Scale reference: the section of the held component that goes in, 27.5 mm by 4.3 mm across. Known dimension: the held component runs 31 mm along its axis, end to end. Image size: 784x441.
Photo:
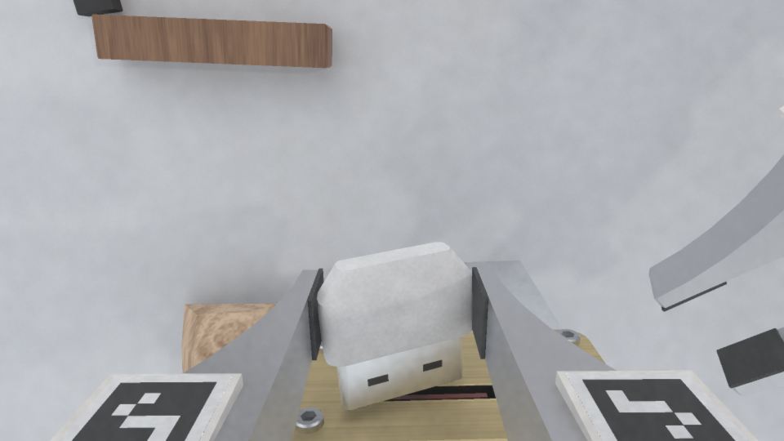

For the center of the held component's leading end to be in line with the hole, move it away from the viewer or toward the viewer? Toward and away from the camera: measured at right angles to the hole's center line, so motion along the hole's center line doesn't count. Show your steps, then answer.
Leading end at [404, 389], hole at [436, 393]
Gap along the axis ≈ 1.9 mm
Pushed straight in, it lands at [404, 396]
Its miss has a component of 3.2 px toward the viewer
Scale that way ≈ 2.96 px/mm
Offset = 3.2 / 2.96 = 1.1 mm
Final answer: Away
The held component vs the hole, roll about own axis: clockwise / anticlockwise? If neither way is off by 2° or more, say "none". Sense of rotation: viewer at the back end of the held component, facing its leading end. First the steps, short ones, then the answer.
Across its leading end, its midline runs from [342, 406] to [461, 373]
Matched to the hole, that would run from [340, 392] to [467, 385]
So it's rolled about 19° anticlockwise
Final answer: Anticlockwise
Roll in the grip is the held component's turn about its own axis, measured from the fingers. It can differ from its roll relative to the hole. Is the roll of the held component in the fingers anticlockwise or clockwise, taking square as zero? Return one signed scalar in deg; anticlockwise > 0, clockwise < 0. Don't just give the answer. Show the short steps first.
Across its leading end, its midline runs from [342, 406] to [461, 373]
Square in the fingers, that would run from [340, 392] to [467, 385]
So it's rolled about 19° anticlockwise
Final answer: 19
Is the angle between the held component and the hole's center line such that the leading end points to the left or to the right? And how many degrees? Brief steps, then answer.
Leading end at [404, 389]
30 mm back along its center line: [393, 259]
If it were straight, that would be at [399, 259]
The difference has a component of 5.7 px to the left
At about 5.1 px/mm, that's 5.7 / 5.1 = 1.1 mm
Its back end leans asin(1.1 / 30) = 2° that way, so its leading end points to the right
Final answer: Right, 2°
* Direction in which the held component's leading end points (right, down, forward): [0.07, 0.95, 0.31]
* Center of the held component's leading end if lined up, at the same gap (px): [436, 385]
